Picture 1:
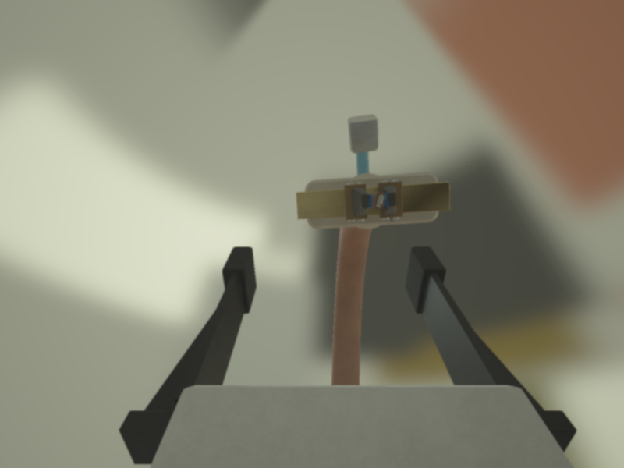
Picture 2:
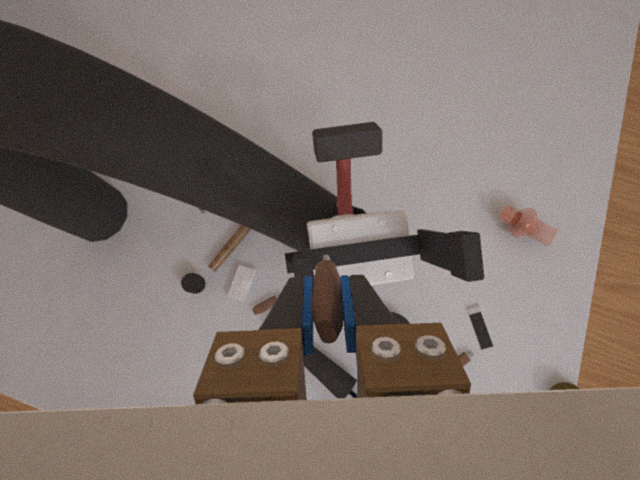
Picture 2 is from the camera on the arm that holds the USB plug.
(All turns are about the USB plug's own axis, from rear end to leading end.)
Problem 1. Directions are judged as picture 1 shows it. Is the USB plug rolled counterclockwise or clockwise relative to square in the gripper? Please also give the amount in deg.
Clockwise, 18°
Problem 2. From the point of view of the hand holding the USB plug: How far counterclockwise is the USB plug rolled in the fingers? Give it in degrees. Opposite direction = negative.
18
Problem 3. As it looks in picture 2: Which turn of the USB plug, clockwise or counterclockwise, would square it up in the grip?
Clockwise
